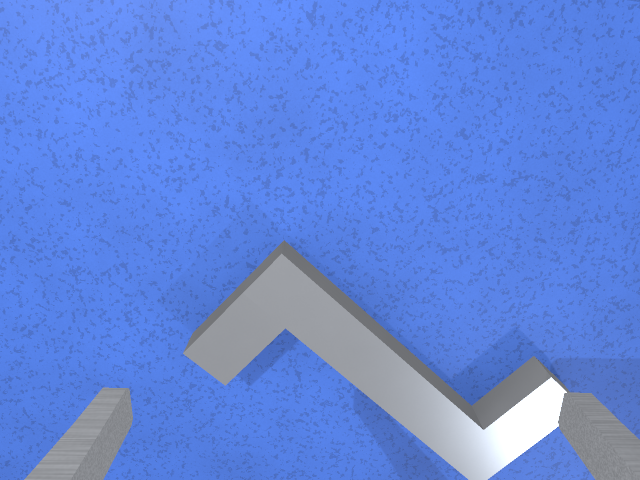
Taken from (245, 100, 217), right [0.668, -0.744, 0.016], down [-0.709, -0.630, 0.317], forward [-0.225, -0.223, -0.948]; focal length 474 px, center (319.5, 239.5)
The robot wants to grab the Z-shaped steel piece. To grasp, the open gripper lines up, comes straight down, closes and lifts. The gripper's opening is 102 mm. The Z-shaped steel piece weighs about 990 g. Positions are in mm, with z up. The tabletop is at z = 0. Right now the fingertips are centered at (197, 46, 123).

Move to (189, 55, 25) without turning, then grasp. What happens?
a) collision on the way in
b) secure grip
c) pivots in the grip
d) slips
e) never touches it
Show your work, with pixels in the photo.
Open fingertips: (184, 255) and (421, 259)
Their height above the table: 25 mm
Way in: clear.
Between the pads: nothing. They close 6 mm short of it.
Answer: e
